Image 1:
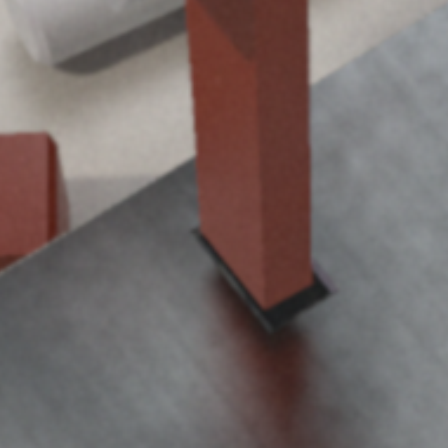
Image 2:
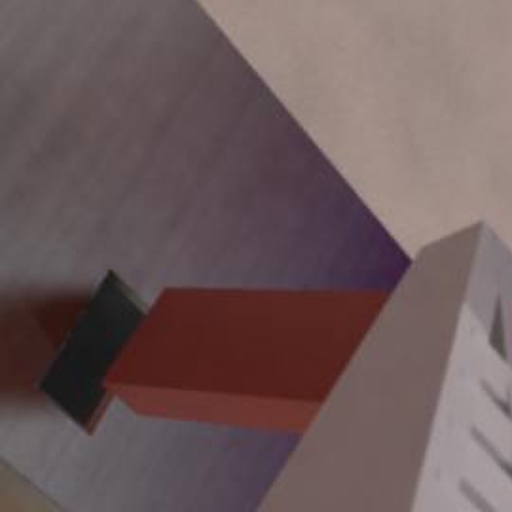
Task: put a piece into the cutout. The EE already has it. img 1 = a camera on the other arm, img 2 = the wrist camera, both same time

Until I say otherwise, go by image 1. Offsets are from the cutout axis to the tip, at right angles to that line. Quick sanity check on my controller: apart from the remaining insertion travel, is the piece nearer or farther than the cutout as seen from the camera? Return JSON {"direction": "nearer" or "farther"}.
{"direction": "nearer"}

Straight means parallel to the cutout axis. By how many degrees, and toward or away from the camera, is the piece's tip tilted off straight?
6.2 degrees, toward the camera.

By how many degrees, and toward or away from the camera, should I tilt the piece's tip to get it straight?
6.2 degrees, away from the camera.

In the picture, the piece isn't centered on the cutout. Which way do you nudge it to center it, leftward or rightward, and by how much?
Rightward, 0.8 mm

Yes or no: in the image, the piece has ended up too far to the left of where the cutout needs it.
Yes

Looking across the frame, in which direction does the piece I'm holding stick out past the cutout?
To the left.
